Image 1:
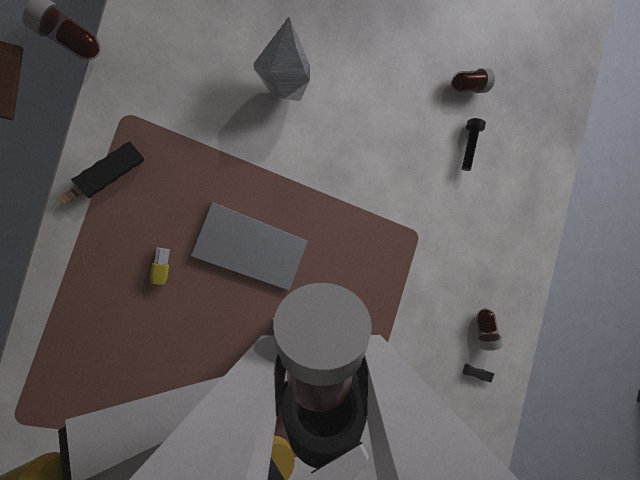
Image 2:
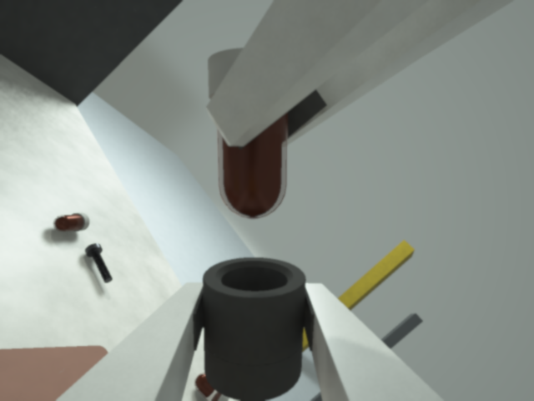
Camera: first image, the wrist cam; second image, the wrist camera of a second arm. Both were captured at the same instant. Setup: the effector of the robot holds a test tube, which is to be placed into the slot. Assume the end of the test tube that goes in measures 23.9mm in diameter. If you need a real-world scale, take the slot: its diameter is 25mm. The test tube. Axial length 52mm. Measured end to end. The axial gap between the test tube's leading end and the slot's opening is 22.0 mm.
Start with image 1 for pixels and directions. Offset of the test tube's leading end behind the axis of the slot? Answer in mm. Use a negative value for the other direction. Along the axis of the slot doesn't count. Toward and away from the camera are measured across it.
0
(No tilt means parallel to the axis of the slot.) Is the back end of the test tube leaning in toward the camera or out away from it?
away
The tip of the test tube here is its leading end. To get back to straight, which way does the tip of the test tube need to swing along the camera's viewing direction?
Away from the camera
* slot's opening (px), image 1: (324, 405)
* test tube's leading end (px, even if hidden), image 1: (318, 389)
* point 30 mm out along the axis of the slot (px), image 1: (324, 381)
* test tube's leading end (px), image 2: (252, 217)
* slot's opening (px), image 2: (254, 274)
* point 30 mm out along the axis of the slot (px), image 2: (255, 194)
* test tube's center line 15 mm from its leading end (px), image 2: (252, 175)
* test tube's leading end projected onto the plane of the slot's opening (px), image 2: (251, 276)
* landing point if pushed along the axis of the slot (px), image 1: (319, 405)
